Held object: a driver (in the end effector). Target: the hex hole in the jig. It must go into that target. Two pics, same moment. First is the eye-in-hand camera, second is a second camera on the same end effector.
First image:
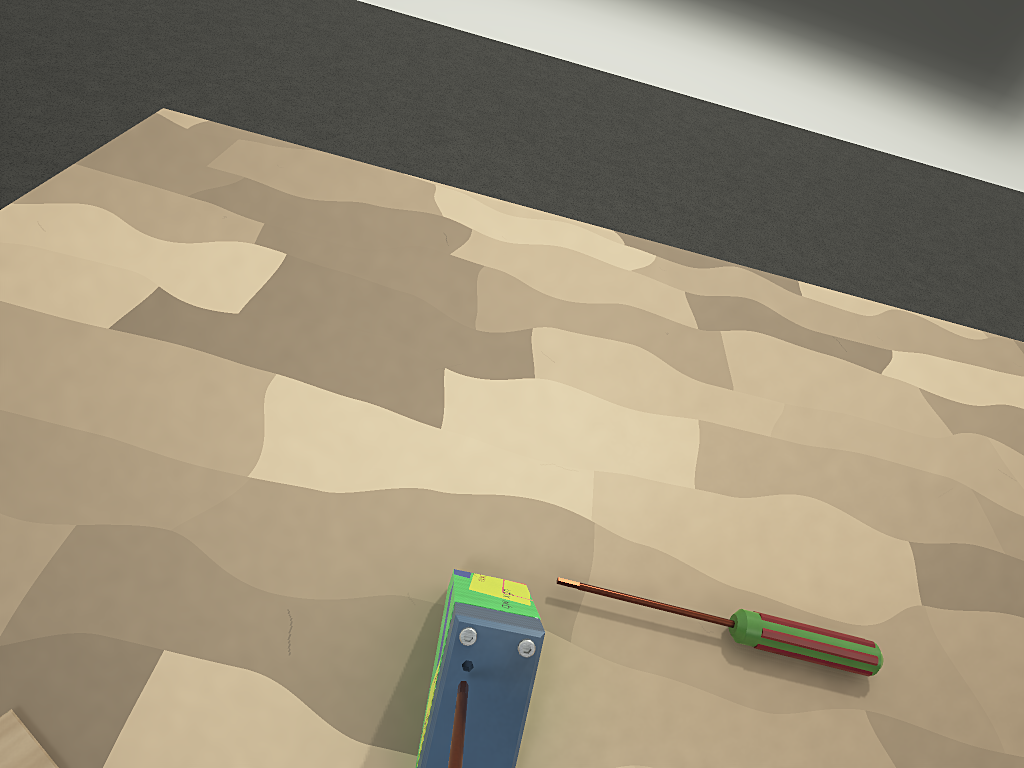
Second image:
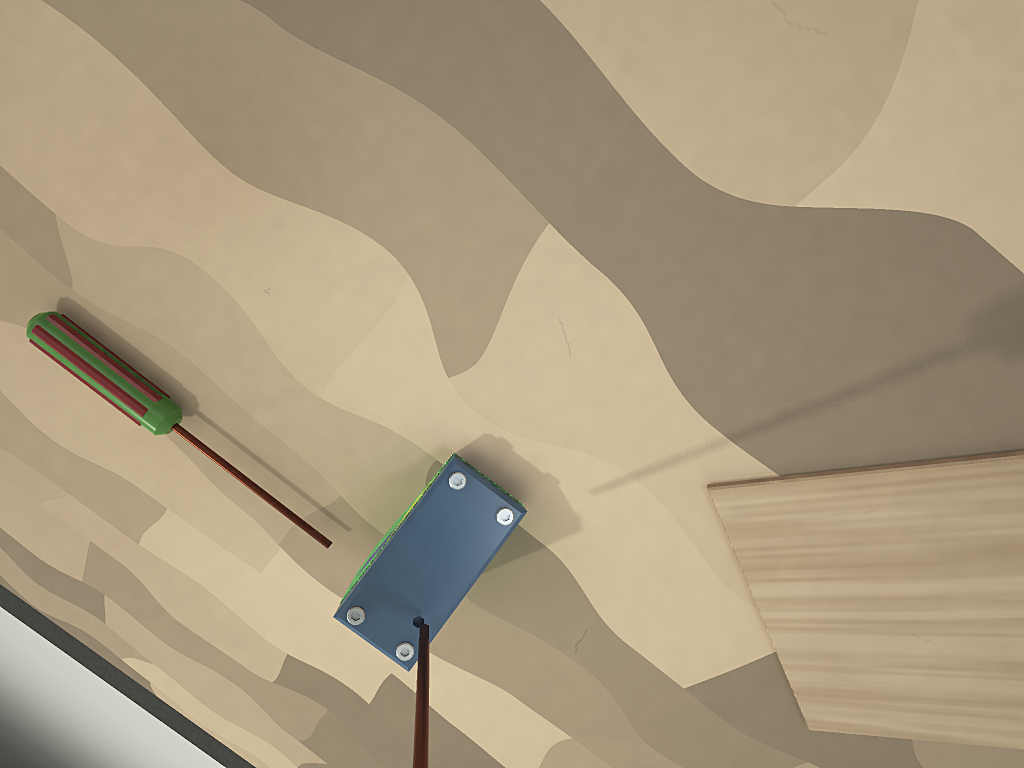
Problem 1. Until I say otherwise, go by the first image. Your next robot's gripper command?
Swing the driver's back end 3.1 degrees right and 4.0 degrees to the far side, pivoting on its tip. Roll it 10.5 degrees clockwise, as seen from its back end. Move the driver 1.7 mm right and 1.9 mm to the near side. Then push it straight in.
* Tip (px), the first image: (463, 685)
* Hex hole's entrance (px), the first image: (467, 666)
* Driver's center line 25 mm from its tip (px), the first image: (460, 718)
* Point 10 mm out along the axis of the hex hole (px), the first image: (468, 678)
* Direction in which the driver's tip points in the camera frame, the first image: [-0.04, 0.10, 0.99]
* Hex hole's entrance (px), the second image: (418, 621)
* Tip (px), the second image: (424, 628)
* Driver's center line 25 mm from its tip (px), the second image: (423, 667)
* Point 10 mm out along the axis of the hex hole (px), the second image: (417, 632)
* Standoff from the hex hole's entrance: 9.9 mm
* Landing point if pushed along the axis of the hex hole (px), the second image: (425, 617)
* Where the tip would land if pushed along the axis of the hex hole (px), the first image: (462, 672)
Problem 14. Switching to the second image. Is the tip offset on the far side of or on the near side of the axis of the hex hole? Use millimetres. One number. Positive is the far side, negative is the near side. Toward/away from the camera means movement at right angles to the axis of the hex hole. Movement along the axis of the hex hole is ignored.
-1.5
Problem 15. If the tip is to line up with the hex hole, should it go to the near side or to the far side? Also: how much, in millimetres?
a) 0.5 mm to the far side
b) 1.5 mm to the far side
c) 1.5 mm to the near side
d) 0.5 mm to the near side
b
